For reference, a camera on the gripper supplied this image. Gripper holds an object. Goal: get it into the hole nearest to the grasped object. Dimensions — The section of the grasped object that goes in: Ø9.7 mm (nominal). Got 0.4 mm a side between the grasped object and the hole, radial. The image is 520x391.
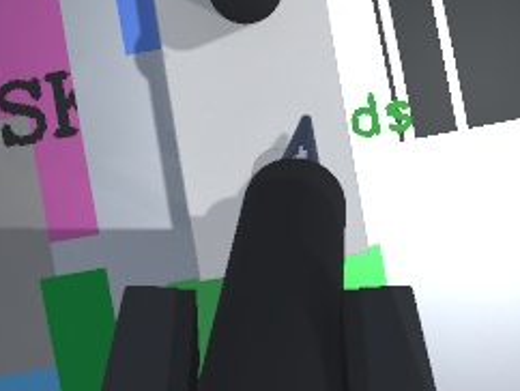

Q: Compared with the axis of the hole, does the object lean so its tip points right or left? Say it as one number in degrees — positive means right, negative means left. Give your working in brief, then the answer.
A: Tip at (306,119)
50 mm back along its center line: (291,228)
If it were straight, that would be at (307,98)
The difference has a component of 16.3 px left
At about 6.95 px/mm, that's 16.3 / 6.95 = 2.3 mm
Its tail end leans asin(2.3 / 50) = 3° that way, so its tip points right
Final answer: 3
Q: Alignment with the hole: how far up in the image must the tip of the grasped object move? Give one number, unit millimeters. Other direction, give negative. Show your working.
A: Tip at (306,119), hole at (276,173)
Gap along the axis ≈ 25.0 mm
Pushed straight in, it lands at (305,126)
Its miss has a component of 47.4 px up in the image
Scale that way ≈ 4.81 px/mm
Offset = 47.4 / 4.81 = 9.9 mm
Final answer: -9.9
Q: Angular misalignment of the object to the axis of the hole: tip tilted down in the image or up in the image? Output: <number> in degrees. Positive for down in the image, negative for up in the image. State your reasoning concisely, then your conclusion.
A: Tip at (306,119)
50 mm back along its center line: (291,228)
If it were straight, that would be at (307,98)
The difference has a component of 128.9 px down in the image
At about 6.95 px/mm, that's 128.9 / 6.95 = 18.5 mm
Its tail end leans asin(18.5 / 50) = 22° that way, so its tip points up in the image
Final answer: -22
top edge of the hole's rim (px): (276,148)
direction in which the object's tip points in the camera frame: [0.07, -0.32, 0.95]
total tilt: 22°
